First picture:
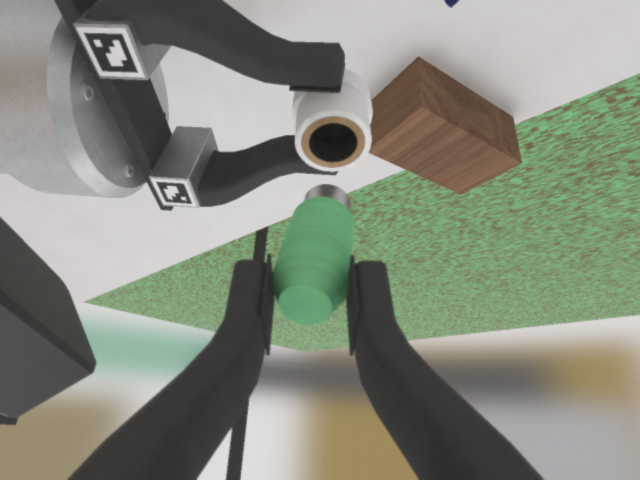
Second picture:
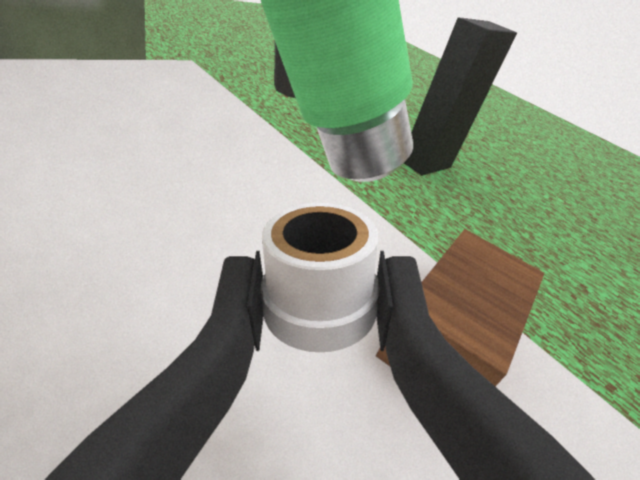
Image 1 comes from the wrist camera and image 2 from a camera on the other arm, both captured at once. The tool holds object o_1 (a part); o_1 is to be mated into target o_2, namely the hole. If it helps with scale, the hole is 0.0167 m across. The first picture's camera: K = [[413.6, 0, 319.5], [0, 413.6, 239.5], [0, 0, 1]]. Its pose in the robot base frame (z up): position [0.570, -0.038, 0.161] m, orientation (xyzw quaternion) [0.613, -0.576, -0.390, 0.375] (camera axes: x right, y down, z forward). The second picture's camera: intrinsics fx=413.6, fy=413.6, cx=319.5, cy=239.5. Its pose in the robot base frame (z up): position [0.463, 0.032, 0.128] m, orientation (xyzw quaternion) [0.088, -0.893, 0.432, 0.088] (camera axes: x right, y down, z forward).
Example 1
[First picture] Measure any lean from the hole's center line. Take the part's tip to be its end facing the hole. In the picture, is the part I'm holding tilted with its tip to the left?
No

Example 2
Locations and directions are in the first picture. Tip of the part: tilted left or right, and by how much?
Right by 7°

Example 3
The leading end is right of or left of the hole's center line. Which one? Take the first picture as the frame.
left

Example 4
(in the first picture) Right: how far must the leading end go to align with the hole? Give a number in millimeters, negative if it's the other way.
2.3

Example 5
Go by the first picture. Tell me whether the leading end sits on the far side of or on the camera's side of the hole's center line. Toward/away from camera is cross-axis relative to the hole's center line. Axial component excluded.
far side

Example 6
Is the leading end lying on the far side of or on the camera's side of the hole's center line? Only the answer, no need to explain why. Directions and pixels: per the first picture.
far side

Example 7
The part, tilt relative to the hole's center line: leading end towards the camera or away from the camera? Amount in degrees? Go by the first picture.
18° away
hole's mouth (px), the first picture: [333, 143]
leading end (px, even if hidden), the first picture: [327, 202]
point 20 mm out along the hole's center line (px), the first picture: [334, 185]
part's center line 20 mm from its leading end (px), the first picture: [320, 235]
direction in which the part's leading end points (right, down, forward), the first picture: [0.12, -0.56, 0.82]
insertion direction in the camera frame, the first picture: [0.00, -0.79, 0.62]
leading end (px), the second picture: [373, 163]
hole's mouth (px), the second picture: [319, 231]
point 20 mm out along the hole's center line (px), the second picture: [319, 146]
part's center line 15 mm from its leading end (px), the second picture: [354, 91]
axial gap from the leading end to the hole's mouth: 17.5 mm
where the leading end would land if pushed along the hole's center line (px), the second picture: [367, 237]
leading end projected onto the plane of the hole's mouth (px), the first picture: [327, 166]
